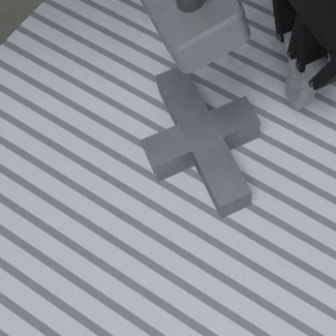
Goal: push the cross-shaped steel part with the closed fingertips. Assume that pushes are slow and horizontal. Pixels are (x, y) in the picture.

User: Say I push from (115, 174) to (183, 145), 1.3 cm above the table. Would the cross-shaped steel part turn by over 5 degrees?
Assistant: No.

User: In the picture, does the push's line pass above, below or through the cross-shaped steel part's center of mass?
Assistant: Through it

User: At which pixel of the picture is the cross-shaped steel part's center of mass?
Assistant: (201, 138)
